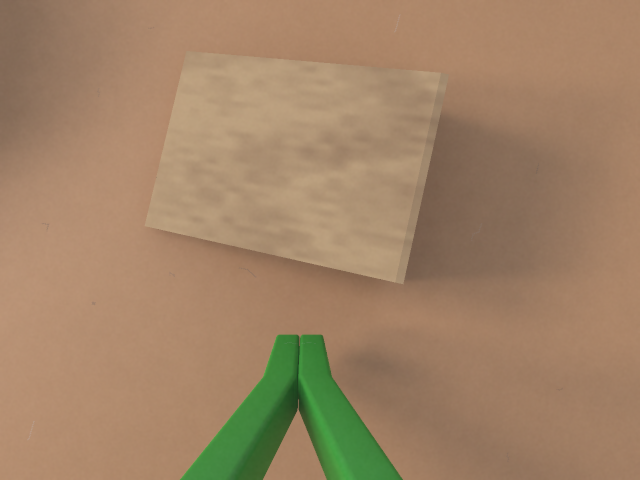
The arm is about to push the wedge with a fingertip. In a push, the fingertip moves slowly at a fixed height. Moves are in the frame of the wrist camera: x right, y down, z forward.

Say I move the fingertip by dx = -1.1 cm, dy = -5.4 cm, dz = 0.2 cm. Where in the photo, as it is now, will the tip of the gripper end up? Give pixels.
[258, 153]

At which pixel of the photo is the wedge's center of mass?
[320, 168]

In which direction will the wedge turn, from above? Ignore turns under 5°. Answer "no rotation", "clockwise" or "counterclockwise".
clockwise

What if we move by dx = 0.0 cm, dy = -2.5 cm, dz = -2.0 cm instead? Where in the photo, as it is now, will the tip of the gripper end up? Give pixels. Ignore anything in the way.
[297, 261]
